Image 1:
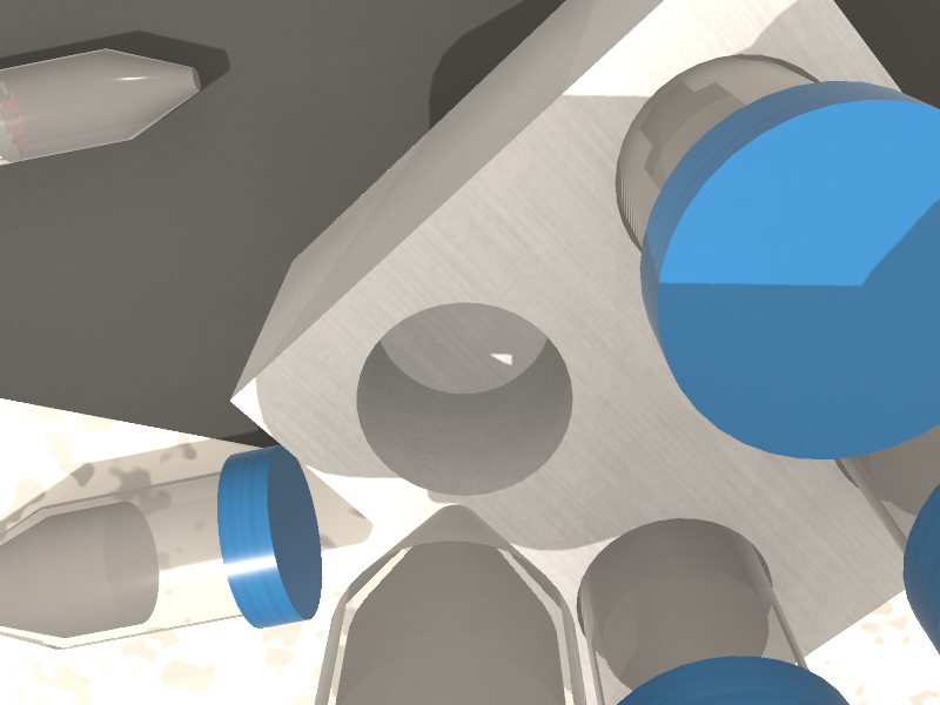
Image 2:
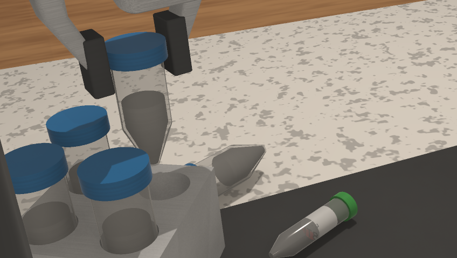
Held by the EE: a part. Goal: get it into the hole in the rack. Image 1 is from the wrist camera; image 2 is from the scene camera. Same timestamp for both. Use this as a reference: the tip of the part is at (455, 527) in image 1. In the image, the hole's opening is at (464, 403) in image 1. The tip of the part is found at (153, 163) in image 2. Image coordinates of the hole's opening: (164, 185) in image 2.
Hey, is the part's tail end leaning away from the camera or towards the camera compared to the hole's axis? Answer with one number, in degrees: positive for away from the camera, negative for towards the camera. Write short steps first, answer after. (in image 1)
Tip at (455, 527)
30 mm back along its center line: (451, 686)
If it were straight, that would be at (454, 693)
The difference has a component of 7.3 px towards the camera
At about 7.7 px/mm, that's 7.3 / 7.7 = 0.9 mm
Its tail end leans asin(0.9 / 30) = 2° that way, so its tip points away from the camera
=> -2

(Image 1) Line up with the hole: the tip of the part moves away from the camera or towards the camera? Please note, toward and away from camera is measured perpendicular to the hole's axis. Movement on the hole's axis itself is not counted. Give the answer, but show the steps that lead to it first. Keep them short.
Image 1: tip at (455, 527), hole at (464, 403)
Image 2: tip at (153, 163), hole at (164, 185)
Let g be the gap along the axis, d the offset away from image 1's camera, and s the offset to the right in image 1
s ≈ -1.3 mm
In image 1 it looks 15.8 mm out along the axis: 0.45 g + 0.89 d + 0.01 s = 15.8
In image 2 it looks 13.2 mm out along the axis: 0.86 g + 0.49 d - 0.17 s = 13.2
Solving: g = 7.0 mm, d = 14.2 mm
=> Towards

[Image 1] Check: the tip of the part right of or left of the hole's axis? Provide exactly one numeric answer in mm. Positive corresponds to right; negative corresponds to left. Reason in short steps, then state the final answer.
Tip at (455, 527), hole at (464, 403)
Gap along the axis ≈ 7.1 mm
Pushed straight in, it lands at (455, 497)
Its miss has a component of 9.7 px left
Scale that way ≈ 7.6 px/mm
Offset = 9.7 / 7.6 = 1.3 mm
=> -1.3
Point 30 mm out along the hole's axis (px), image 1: (466, 536)
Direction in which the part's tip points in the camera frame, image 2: [0.08, 0.88, 0.47]
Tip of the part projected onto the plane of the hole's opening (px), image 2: (155, 174)
